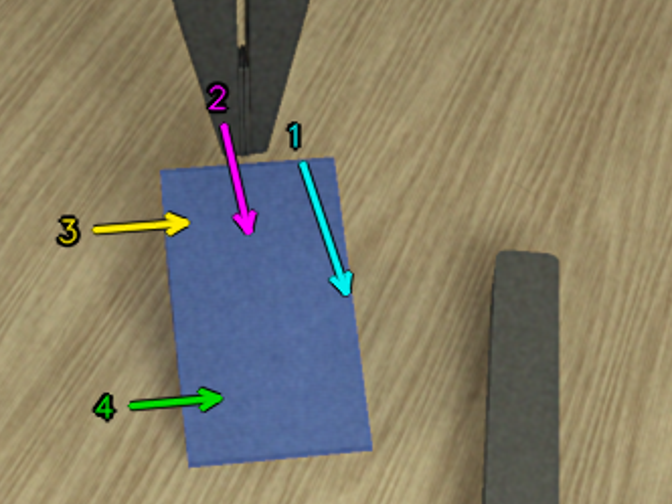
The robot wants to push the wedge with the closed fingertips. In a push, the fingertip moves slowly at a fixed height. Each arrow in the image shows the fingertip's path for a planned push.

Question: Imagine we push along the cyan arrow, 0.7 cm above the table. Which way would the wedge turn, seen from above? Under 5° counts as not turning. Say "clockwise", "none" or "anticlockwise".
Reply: clockwise
